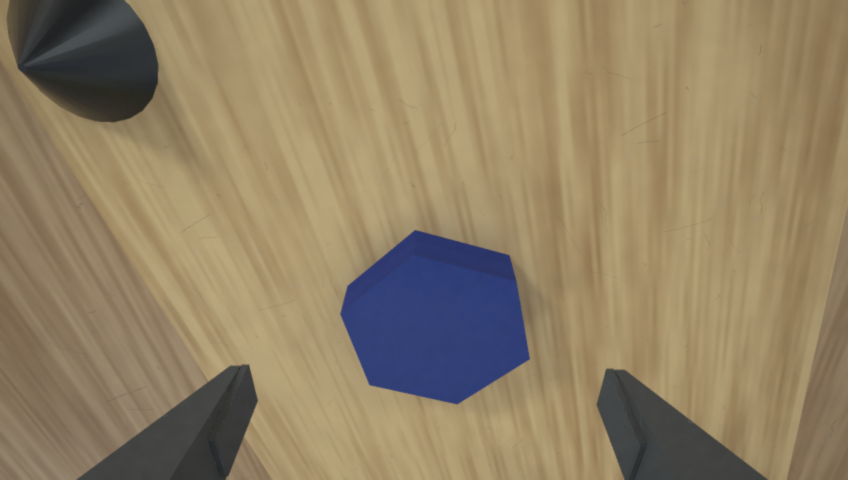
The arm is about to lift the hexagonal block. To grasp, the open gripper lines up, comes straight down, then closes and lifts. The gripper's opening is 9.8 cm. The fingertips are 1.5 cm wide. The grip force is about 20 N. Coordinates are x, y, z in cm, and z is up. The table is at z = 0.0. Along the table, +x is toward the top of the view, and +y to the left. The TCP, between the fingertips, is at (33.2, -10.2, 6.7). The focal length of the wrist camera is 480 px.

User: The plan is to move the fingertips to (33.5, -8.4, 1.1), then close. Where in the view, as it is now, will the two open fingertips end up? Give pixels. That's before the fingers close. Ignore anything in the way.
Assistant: (251, 264) and (509, 266)

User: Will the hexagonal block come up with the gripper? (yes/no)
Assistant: no
